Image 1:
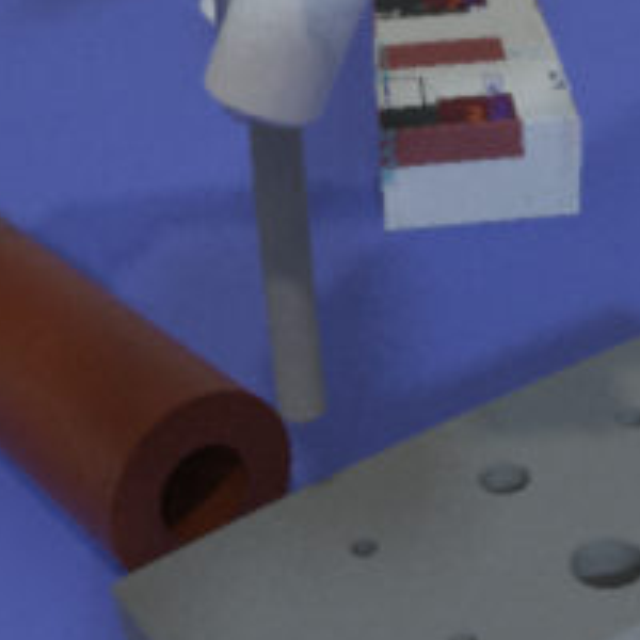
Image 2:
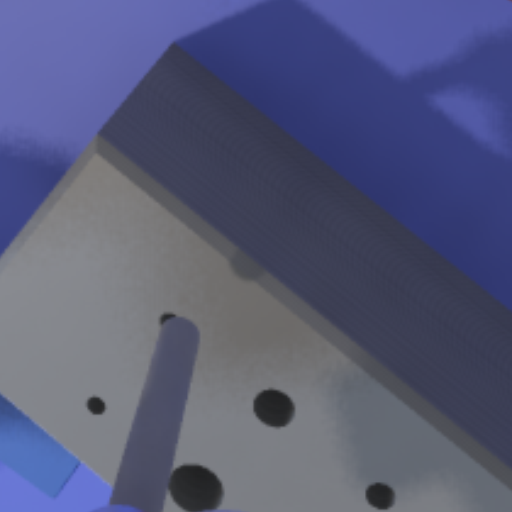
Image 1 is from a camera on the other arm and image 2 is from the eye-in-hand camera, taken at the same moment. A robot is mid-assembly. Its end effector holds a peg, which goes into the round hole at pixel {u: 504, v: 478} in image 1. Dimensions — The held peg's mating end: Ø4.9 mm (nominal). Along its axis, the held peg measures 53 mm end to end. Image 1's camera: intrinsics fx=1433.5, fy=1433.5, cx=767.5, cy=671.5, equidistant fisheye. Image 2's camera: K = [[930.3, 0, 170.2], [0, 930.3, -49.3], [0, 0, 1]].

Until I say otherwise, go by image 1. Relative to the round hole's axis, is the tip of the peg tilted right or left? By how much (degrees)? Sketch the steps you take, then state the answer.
Tip at (303, 414)
30 mm back along its center line: (275, 132)
If it were straight, that would be at (266, 141)
The difference has a component of 7.7 px right
At about 11.11 px/mm, that's 7.7 / 11.11 = 0.7 mm
Its rear end leans asin(0.7 / 30) = 1° that way, so its tip points left
Final answer: Left, 1 degree
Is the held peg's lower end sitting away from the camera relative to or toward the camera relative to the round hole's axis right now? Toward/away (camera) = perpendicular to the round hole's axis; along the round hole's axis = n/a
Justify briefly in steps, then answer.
Image 1: tip at (303, 414), round hole at (504, 478)
Image 2: tip at (180, 332), round hole at (274, 408)
Let g be the gap along the axis, d the offset away from image 1's camera, and s the offset to the right in image 1
s ≈ -20.1 mm
In image 1 it looks 7.8 mm out along the axis: 0.79 g + 0.61 d + 0.05 s = 7.8
In image 2 it looks -5.3 mm out along the axis: 0.6 g - 0.43 d + 0.68 s = -5.3
Solving: g = 12.6 mm, d = -1.9 mm
Final answer: Toward
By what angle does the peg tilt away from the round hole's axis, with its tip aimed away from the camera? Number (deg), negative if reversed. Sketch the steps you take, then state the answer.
If it were straight, the peg would be seen about 56° from end-on
It's seen about 59° from end-on
Its rear end leans 59 - 56 = 3° away from the camera, so its tip points toward the camera
Final answer: -3
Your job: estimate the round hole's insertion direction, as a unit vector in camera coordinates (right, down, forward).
[-0.08, 0.70, 0.71]
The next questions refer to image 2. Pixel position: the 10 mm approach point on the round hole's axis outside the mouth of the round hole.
(264, 460)
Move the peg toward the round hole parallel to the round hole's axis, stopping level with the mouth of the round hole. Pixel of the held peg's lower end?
(201, 278)
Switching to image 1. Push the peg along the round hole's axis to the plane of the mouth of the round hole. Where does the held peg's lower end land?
(318, 512)
